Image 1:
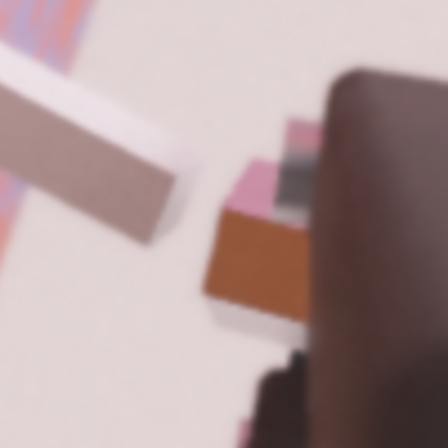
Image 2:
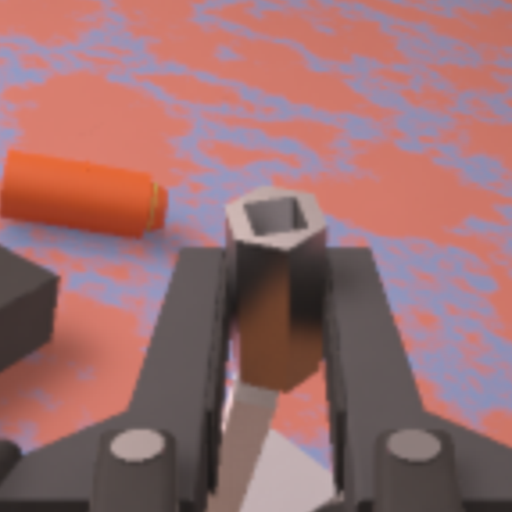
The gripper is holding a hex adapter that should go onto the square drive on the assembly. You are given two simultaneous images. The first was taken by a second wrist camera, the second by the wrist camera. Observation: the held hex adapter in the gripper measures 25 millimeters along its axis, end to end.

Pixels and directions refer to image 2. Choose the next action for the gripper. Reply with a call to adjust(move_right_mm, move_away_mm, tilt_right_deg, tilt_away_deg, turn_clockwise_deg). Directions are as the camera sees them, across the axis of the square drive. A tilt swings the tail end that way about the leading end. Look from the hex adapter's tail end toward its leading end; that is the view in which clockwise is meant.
adjust(-1.3, -1.9, 13, 1, 18)
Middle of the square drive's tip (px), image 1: x=178, y=202
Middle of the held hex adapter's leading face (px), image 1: x=230, y=241
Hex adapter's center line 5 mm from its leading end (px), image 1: x=295, y=259
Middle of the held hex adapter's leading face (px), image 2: x=275, y=361
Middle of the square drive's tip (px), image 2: x=257, y=387
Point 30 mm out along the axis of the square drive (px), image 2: x=309, y=227
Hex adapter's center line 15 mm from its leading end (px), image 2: x=275, y=280
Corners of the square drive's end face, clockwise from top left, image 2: x=237, y=366, x=280, y=375, x=277, y=409, x=232, y=400
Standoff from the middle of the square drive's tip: 4.3 mm
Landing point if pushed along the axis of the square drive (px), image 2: x=269, y=381
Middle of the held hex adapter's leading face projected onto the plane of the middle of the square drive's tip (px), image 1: x=179, y=214
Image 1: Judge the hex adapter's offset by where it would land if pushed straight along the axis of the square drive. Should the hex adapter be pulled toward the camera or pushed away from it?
pulled
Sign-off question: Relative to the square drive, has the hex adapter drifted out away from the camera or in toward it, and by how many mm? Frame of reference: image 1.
Out away from the camera, 2.2 mm
